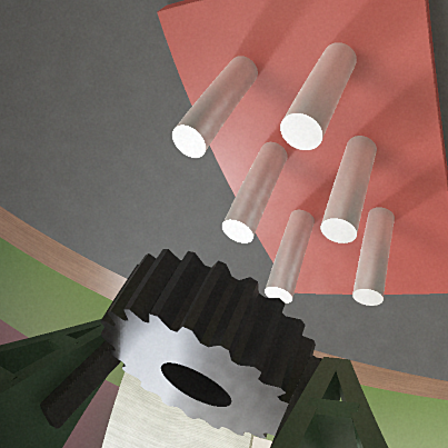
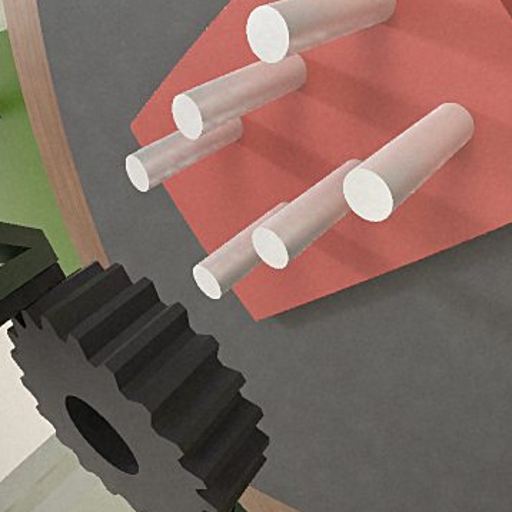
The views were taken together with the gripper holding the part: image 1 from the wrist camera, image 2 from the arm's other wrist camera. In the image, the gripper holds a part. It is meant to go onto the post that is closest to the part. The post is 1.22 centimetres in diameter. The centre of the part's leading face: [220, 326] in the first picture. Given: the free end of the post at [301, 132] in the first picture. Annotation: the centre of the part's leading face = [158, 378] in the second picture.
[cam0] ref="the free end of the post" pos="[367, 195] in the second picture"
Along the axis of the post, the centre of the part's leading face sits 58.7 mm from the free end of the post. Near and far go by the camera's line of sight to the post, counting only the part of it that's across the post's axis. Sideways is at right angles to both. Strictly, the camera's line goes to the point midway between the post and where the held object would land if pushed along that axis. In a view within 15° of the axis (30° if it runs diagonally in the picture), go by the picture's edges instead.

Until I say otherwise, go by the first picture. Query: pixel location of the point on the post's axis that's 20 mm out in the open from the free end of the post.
[277, 183]

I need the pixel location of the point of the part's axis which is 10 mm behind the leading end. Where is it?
[201, 371]

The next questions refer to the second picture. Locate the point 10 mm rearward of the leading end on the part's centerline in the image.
[114, 422]

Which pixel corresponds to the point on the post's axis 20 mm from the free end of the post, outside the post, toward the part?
[310, 244]

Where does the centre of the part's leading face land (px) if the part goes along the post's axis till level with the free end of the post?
[369, 194]

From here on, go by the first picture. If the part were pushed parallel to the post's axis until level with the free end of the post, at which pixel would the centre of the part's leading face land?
[300, 129]

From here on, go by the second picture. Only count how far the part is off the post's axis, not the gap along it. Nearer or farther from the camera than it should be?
nearer

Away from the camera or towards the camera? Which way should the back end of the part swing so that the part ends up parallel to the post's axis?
Away

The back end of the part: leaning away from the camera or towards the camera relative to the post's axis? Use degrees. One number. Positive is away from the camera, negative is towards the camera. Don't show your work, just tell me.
-8.6

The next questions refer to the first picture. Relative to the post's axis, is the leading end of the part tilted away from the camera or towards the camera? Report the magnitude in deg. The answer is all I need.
Away, 7.1°

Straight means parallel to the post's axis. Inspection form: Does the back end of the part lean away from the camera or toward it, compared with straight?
The back end leans 7.1° toward the camera.

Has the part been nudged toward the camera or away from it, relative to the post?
Toward it

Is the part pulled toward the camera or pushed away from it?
pulled
